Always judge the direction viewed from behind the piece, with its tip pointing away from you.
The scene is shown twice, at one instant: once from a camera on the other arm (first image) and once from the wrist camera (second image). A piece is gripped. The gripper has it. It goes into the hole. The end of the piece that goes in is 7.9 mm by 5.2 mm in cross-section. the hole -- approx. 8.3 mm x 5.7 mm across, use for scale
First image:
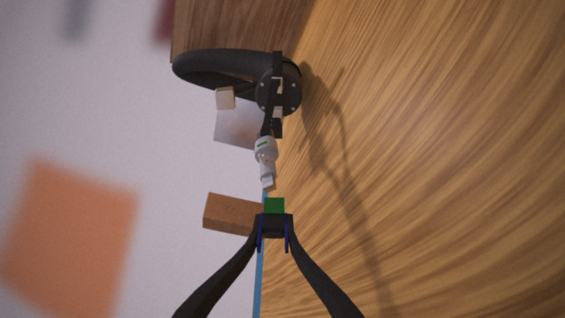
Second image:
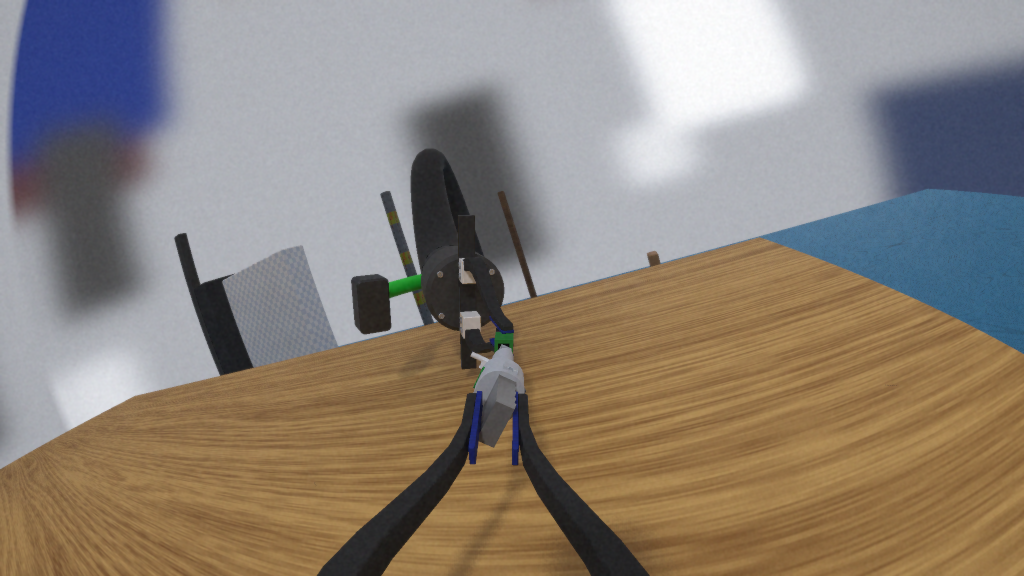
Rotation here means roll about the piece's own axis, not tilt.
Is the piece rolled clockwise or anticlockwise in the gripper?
Clockwise

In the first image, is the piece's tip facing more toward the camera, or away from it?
Toward

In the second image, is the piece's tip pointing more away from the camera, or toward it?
Away
